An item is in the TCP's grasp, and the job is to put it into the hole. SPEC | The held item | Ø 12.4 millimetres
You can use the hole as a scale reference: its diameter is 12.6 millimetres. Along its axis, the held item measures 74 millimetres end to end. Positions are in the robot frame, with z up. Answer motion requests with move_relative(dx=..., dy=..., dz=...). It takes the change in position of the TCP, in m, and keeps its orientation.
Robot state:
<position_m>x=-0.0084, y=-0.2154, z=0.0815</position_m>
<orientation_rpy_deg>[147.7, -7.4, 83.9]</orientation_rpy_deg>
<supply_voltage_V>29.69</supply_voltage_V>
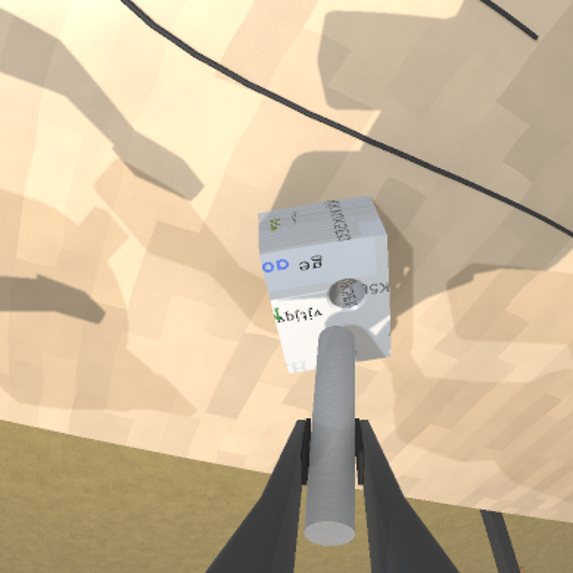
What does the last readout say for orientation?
[147.7, -7.4, 83.9]
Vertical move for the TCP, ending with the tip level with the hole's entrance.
move_relative(dx=0.0000, dy=0.0000, dz=-0.0117)
